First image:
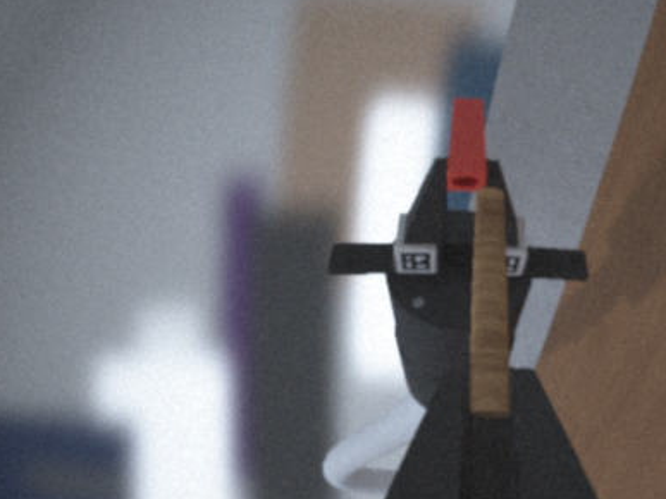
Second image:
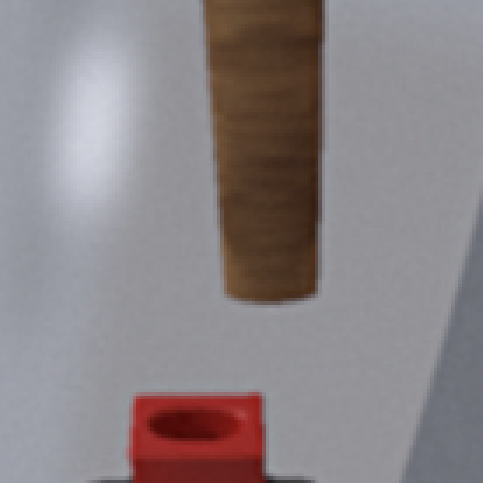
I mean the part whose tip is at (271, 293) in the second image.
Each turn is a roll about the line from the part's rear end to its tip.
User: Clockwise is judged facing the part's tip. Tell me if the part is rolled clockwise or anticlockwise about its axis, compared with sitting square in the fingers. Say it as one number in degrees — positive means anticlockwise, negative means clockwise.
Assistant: 9

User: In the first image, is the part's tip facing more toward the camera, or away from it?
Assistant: Away

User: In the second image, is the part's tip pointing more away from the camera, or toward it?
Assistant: Away

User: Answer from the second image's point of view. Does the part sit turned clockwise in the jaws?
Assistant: Yes

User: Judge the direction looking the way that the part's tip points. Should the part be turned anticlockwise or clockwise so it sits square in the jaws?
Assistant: Anticlockwise
